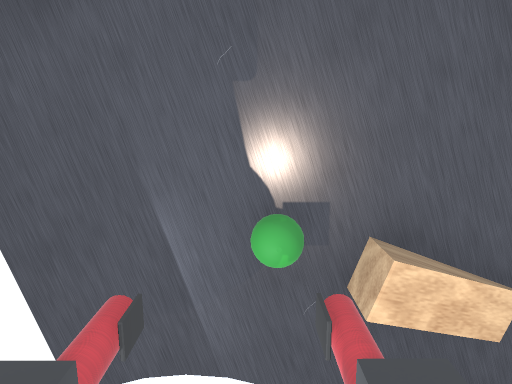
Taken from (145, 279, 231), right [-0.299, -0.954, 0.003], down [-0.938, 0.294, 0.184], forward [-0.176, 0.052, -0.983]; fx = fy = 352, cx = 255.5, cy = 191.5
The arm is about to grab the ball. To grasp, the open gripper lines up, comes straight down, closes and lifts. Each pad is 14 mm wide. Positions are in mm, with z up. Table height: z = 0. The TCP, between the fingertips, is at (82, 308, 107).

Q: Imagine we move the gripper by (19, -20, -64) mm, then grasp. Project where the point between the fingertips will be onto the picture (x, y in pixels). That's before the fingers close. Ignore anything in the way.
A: (262, 209)

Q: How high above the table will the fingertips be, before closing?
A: 43 mm

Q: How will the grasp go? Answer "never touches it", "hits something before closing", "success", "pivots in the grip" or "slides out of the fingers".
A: never touches it
